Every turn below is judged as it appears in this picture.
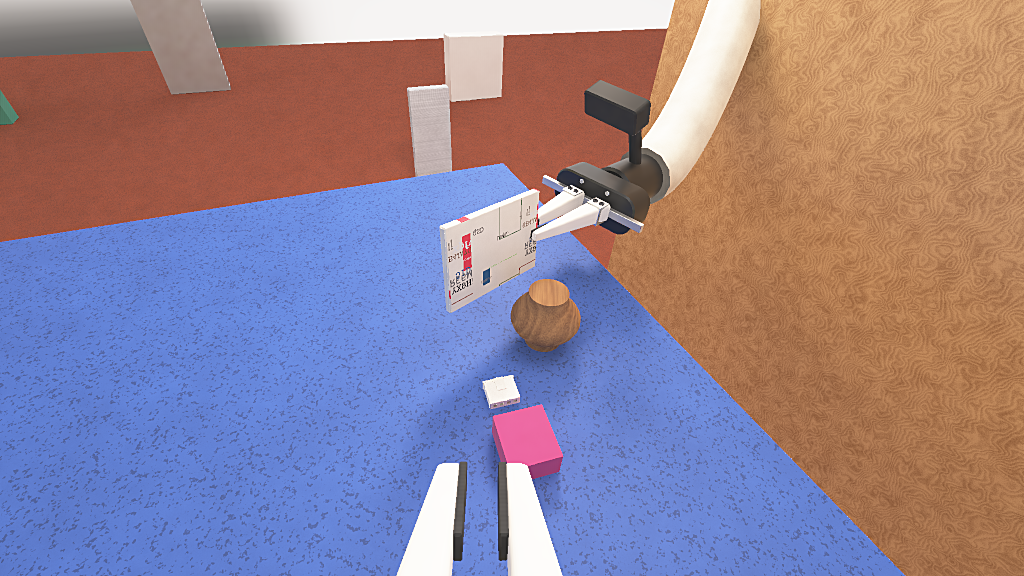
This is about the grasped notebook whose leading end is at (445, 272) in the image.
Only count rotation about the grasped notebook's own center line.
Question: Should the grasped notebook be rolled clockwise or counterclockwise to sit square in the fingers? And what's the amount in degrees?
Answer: 7° clockwise

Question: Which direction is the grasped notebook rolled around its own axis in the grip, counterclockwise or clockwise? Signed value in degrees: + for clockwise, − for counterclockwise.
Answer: -7
